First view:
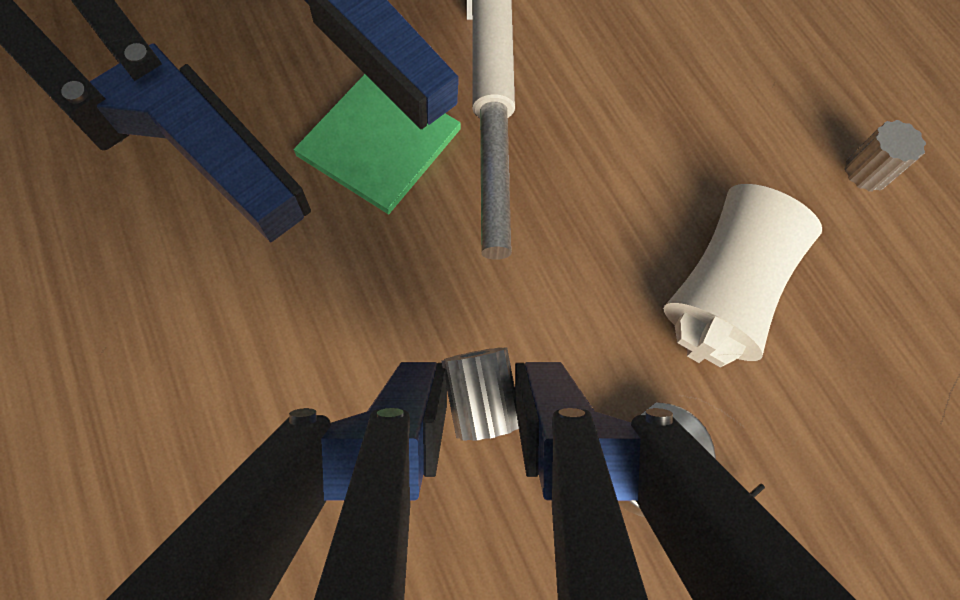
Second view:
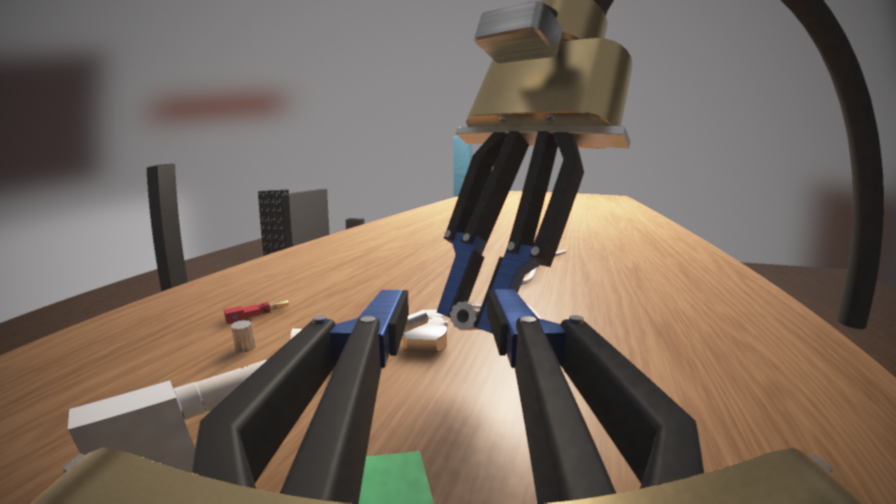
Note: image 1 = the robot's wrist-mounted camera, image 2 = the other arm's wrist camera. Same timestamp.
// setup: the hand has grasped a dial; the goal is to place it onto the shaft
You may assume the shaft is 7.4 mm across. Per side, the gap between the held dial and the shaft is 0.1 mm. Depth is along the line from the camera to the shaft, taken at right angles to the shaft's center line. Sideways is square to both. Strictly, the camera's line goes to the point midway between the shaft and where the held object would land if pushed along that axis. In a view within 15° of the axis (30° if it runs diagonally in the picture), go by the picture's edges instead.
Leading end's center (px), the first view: (474, 354)
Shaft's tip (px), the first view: (496, 253)
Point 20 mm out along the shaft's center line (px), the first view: (497, 331)
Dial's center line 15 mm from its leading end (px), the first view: (486, 415)
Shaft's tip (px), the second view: (423, 317)
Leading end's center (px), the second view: (462, 316)
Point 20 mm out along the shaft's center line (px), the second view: (450, 306)
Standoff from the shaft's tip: 24.0 mm
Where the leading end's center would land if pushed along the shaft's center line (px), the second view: (431, 329)
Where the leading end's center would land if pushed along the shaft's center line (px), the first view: (473, 262)
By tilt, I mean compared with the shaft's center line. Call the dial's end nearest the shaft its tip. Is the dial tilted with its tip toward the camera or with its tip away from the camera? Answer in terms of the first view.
It's tilted 22° with its tip toward the camera.
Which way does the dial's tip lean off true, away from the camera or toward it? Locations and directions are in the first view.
Toward
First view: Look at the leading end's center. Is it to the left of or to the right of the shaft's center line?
Left
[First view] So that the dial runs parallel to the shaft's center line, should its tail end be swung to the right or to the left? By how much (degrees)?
Left, 10 degrees
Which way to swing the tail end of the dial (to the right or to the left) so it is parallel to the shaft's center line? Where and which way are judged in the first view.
Left
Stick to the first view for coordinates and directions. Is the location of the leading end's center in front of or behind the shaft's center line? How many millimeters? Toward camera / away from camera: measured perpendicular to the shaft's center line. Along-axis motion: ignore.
Behind, 5.2 mm
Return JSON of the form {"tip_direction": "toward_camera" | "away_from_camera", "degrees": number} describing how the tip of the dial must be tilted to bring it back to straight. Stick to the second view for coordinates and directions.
{"tip_direction": "away_from_camera", "degrees": 21}
